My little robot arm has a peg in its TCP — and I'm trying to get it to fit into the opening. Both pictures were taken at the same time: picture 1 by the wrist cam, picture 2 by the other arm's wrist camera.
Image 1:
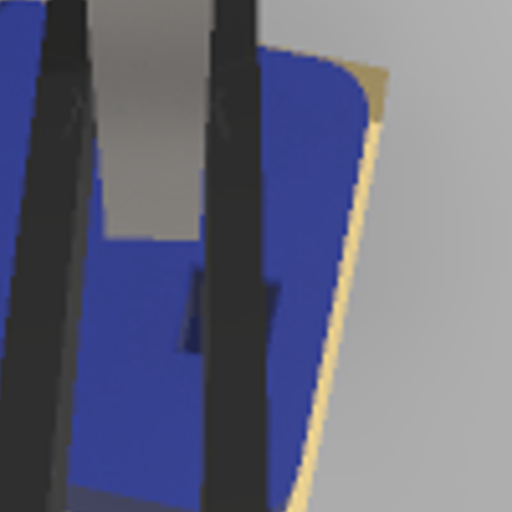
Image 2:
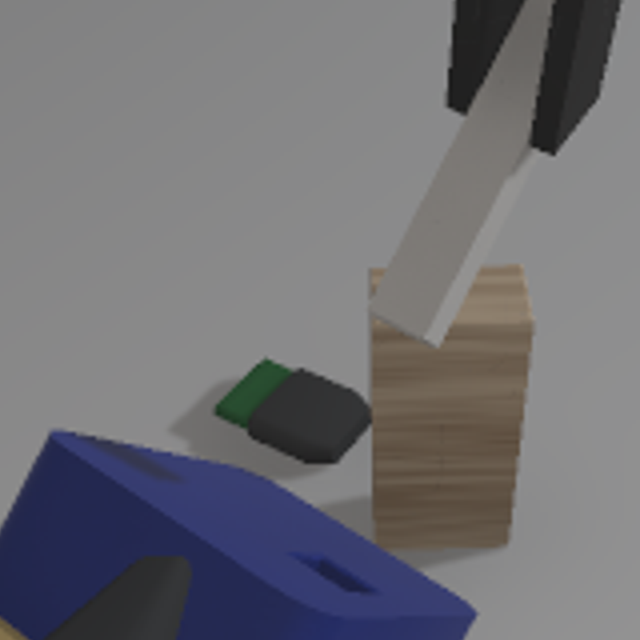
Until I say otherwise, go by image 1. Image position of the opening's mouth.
(226, 315)

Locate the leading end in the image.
(154, 196)

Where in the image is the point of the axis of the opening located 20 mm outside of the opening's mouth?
(231, 271)

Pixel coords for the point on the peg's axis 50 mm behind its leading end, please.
(152, 16)

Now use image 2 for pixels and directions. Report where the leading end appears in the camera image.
(401, 332)

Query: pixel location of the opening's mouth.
(334, 572)

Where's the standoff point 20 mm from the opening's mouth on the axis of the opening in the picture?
(396, 454)

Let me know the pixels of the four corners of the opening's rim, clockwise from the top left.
(289, 553), (324, 556), (379, 591), (346, 590)

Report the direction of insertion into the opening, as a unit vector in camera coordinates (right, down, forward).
[-0.46, 0.89, 0.01]

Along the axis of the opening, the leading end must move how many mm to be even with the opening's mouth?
37 mm

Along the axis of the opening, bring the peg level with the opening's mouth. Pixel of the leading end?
(292, 542)

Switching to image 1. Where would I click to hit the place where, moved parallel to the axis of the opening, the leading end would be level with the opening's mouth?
(155, 288)

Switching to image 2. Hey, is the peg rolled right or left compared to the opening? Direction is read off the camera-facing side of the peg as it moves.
Right

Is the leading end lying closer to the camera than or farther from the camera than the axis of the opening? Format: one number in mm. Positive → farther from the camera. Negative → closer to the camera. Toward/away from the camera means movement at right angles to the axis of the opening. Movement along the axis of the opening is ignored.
6

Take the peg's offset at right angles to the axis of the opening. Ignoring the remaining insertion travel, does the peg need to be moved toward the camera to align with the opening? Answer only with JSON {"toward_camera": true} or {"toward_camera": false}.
{"toward_camera": true}

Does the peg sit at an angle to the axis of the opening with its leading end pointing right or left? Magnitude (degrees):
0.0°

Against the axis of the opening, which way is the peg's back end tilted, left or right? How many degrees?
0.0°

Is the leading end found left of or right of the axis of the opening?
Left

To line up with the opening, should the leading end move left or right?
Right
